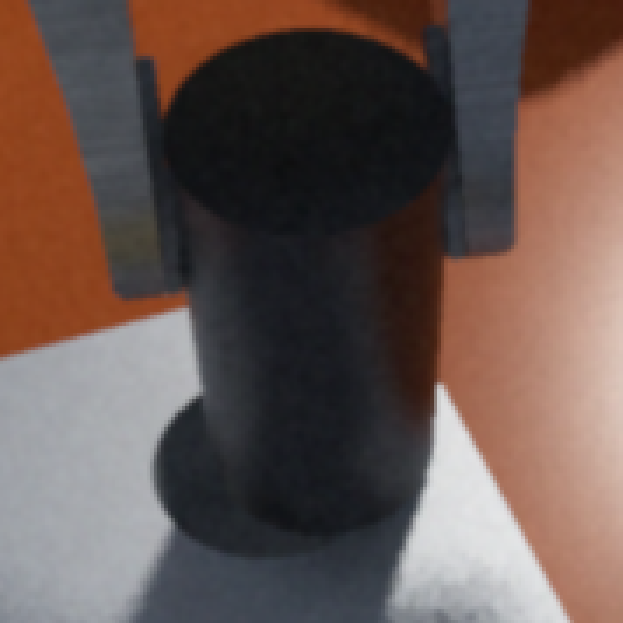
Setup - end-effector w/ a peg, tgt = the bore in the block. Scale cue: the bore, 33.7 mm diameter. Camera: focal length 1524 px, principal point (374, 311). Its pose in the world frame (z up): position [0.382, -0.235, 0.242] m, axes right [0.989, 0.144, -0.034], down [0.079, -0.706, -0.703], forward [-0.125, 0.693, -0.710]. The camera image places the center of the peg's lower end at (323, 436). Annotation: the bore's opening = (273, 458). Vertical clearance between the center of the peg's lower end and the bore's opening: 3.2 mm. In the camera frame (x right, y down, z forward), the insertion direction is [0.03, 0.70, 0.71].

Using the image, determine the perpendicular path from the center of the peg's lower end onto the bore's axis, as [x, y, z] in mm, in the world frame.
[-6.8, -2.1, 0.0]
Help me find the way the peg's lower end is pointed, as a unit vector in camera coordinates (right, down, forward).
[0.00, 0.61, 0.79]
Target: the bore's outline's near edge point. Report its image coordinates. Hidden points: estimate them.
(282, 557)
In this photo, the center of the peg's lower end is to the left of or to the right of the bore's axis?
Right
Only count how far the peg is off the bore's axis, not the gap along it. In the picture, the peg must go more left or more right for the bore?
More left
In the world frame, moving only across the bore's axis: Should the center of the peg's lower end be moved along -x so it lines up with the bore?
Yes
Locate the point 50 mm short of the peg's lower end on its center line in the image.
(310, 192)
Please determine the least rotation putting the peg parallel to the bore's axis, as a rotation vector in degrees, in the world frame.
[-7, -3, 0]
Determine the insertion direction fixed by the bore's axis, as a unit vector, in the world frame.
[0.00, 0.00, -1.00]
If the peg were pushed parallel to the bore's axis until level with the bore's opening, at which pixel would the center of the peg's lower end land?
(324, 451)
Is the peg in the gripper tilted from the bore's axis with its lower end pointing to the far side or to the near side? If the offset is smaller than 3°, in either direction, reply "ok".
Far side
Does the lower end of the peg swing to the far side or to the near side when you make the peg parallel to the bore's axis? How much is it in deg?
Near side, 7°
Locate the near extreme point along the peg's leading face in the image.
(334, 534)
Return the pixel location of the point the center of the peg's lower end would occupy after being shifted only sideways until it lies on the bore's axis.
(271, 444)
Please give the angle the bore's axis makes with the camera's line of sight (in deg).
40°
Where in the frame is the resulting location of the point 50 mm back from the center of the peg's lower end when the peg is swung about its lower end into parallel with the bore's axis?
(298, 155)
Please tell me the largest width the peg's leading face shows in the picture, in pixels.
224 px
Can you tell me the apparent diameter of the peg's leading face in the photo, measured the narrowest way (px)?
187 px
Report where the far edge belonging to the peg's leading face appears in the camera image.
(312, 347)
